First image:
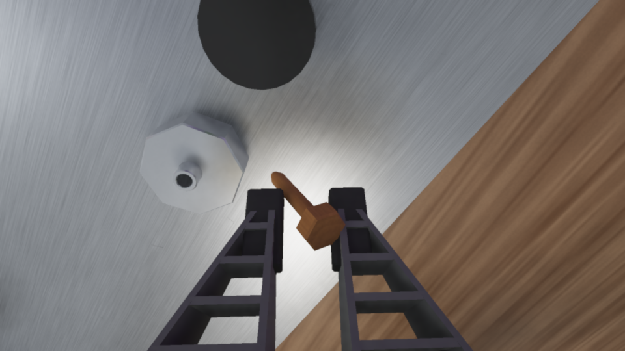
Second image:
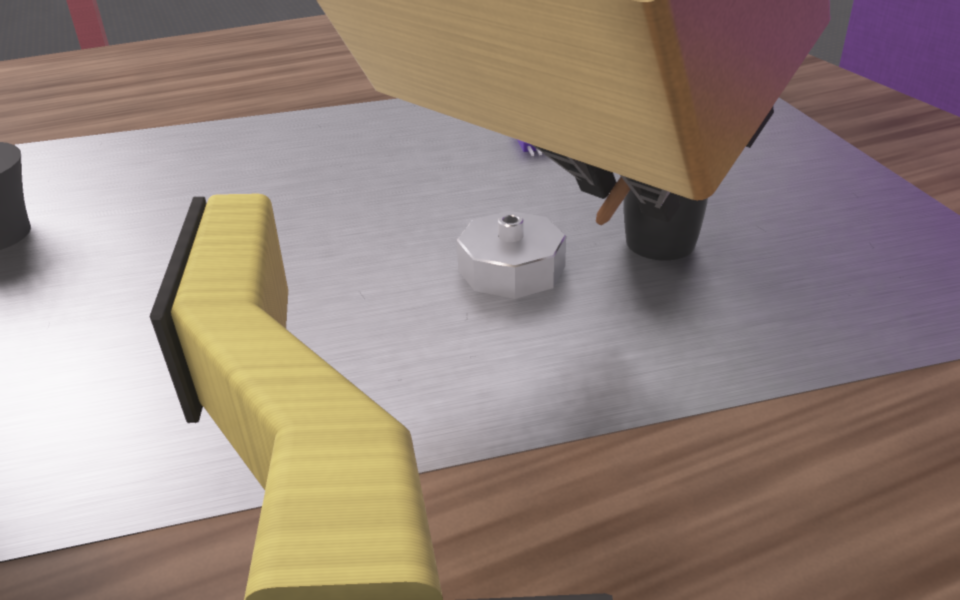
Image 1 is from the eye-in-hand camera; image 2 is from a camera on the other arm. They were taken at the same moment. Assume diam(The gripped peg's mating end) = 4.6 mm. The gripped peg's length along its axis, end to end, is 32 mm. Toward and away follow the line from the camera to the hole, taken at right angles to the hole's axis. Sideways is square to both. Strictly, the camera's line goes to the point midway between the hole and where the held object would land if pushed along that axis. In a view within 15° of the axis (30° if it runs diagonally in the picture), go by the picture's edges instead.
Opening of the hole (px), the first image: (184, 181)
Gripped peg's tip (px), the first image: (274, 175)
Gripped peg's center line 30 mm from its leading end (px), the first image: (322, 228)
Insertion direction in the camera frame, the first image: [-0.03, -0.48, 0.88]
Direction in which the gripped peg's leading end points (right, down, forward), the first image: [-0.48, -0.43, 0.76]
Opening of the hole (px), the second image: (510, 219)
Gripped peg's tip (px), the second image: (599, 221)
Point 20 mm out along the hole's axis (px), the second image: (510, 165)
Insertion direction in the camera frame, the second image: [0.03, 0.82, 0.57]
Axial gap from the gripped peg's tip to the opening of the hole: 8.0 mm
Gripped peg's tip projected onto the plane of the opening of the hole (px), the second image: (598, 243)
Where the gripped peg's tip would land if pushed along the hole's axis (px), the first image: (276, 163)
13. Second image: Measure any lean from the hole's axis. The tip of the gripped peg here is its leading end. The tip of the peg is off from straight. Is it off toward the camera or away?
away
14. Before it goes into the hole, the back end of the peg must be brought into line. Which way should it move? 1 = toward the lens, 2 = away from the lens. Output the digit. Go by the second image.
2
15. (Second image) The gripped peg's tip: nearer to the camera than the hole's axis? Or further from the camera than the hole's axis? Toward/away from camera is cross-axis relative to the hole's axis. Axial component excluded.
Nearer
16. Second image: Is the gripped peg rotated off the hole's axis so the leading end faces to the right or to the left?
Left
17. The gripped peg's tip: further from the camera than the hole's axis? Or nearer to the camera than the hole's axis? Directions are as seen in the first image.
Nearer
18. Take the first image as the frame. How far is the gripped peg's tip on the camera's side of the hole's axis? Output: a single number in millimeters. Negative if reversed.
19.7
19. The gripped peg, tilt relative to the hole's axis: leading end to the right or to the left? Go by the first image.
Left
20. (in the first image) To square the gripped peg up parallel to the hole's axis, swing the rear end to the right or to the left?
Left
